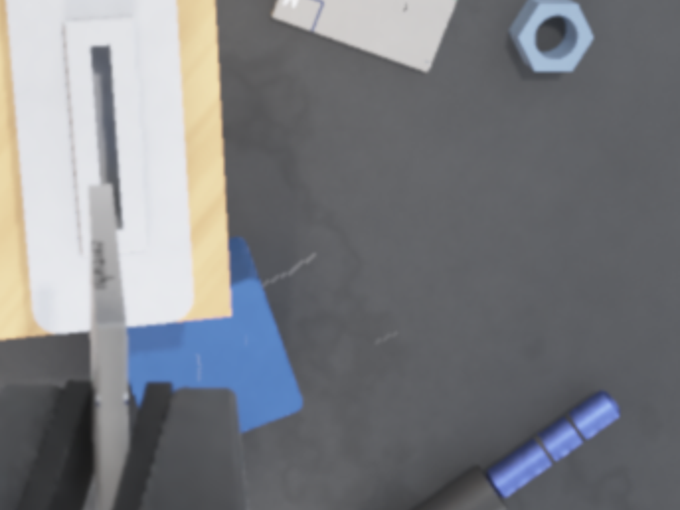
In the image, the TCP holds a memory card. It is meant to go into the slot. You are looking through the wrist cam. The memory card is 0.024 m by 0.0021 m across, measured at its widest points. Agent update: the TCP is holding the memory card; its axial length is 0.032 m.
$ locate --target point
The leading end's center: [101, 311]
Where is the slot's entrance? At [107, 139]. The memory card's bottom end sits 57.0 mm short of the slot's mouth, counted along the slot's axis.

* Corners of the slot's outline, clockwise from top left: [89, 46], [110, 44], [123, 229], [103, 231]
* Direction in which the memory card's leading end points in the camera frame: [-0.18, -0.22, 0.96]
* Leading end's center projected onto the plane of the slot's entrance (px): [89, 140]
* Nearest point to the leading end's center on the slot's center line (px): [125, 309]
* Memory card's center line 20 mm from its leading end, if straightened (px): [108, 409]
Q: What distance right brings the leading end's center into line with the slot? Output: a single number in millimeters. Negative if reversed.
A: 2
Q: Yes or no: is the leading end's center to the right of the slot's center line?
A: No
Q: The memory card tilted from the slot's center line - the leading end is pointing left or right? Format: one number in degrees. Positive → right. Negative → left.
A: 0
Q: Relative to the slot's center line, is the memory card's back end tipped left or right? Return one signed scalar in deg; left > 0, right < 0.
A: 0
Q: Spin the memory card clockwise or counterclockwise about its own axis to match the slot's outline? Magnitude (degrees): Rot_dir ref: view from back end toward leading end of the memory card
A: 3° counterclockwise
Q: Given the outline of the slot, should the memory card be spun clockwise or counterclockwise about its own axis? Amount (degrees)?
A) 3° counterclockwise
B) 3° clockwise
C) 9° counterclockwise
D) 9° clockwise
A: A
